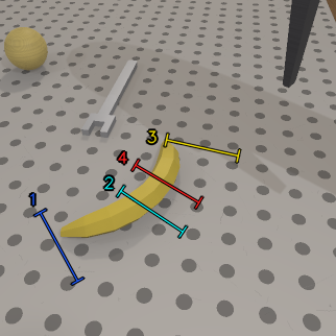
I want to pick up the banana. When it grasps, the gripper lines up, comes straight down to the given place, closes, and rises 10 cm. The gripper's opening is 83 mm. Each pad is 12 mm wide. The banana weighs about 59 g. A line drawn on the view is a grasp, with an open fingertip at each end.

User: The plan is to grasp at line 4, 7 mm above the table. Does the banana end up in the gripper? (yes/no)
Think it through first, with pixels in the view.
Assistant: Open fingertips: (135, 165) and (198, 202)
Way in: clear.
The fingers overlap it by 16 mm from their tips.
Width at the pads: 31 mm
Once gripped, the pads press on it about 5° from head-on.
Weight: about 59 g
Center of mass: (141, 191), 25 mm horizontally from the middle of where it's gripped
The pads can hold that.
Answer: yes
